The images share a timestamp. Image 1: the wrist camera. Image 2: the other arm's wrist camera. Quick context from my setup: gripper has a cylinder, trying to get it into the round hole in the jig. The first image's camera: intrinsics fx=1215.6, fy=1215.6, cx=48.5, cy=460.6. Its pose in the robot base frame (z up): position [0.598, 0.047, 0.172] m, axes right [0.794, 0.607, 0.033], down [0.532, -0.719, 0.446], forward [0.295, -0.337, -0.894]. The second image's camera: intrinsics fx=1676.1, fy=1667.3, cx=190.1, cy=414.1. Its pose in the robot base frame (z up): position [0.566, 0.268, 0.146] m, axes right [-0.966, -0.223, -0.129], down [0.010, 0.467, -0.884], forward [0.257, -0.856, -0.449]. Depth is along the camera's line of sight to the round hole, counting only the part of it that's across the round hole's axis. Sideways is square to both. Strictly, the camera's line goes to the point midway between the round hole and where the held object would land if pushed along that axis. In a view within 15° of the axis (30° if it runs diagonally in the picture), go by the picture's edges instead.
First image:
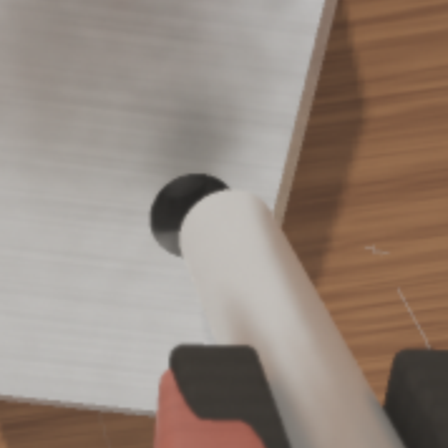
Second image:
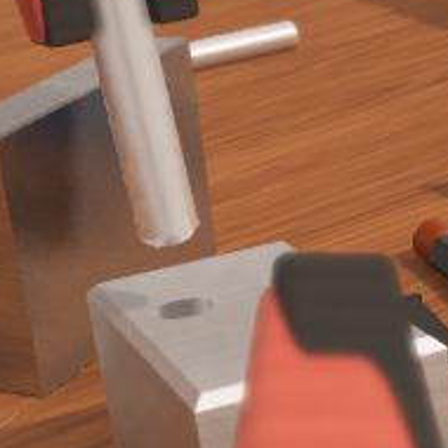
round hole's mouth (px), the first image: (194, 216)
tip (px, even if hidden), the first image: (224, 228)
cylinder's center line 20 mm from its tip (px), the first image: (269, 323)
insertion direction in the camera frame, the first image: [-0.02, -0.54, 0.84]
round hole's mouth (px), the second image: (182, 308)
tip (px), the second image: (171, 240)
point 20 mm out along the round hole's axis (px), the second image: (162, 187)
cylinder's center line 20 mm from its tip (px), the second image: (140, 115)
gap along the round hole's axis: 12.4 mm
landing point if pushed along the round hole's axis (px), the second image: (184, 315)
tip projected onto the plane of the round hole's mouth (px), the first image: (208, 185)
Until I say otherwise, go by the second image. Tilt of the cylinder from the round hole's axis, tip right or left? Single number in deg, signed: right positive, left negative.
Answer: 4
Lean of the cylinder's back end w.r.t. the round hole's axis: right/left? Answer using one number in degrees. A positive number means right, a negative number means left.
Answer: -4
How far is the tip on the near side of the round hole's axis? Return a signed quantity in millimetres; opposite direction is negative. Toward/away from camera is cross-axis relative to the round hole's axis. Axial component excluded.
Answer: 3.8
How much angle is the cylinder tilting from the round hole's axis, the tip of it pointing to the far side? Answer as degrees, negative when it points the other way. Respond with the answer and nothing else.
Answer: -1
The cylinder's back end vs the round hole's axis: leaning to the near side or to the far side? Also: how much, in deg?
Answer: 1° to the far side
